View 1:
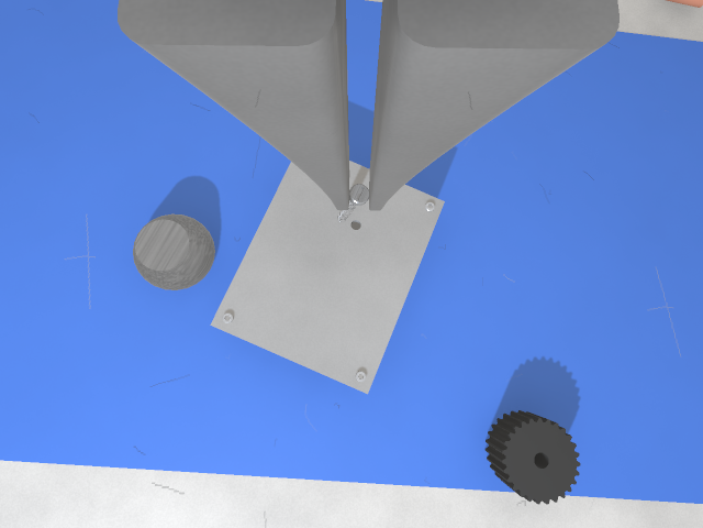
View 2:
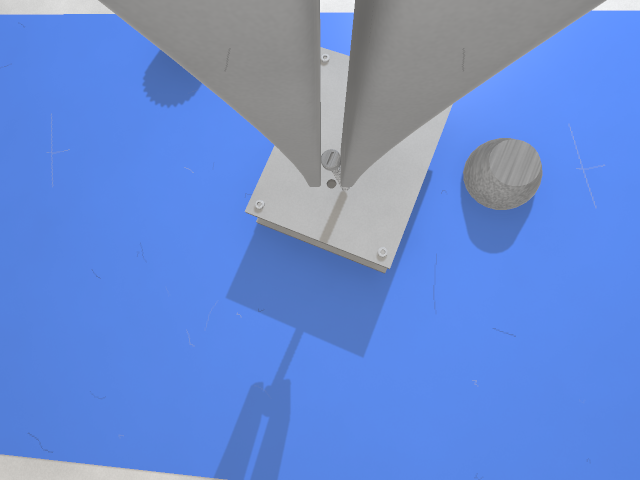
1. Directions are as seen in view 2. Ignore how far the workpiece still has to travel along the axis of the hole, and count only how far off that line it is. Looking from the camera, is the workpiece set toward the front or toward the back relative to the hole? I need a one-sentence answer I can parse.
It is set toward the front.
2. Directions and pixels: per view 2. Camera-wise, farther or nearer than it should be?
Nearer
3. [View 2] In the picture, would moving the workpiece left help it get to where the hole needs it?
Yes
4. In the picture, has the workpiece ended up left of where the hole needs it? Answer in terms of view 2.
No
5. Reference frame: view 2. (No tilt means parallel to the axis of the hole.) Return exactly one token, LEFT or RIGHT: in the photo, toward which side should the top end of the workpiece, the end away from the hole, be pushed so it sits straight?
RIGHT
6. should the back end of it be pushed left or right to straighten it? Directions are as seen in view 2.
right
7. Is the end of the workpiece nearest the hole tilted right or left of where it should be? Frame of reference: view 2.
right
